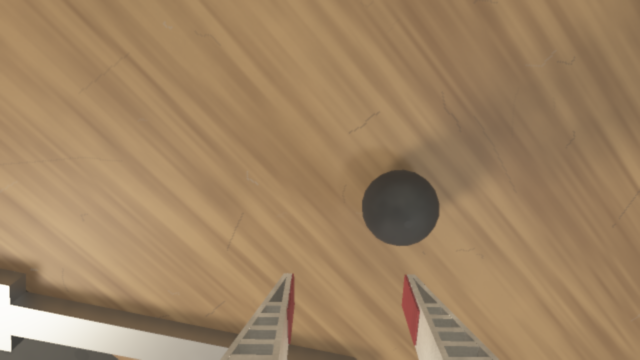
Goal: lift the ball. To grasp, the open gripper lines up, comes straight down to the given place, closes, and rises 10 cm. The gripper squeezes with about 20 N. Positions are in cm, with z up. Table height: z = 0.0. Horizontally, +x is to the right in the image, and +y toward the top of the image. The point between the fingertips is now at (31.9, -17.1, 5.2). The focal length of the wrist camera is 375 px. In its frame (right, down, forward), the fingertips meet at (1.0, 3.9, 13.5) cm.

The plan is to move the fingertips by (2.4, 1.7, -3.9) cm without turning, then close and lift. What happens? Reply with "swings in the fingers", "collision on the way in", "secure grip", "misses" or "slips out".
secure grip

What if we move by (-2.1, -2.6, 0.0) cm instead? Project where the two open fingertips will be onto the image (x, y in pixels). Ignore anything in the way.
(241, 346) and (343, 347)

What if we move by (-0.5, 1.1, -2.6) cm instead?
(286, 229) and (380, 230)
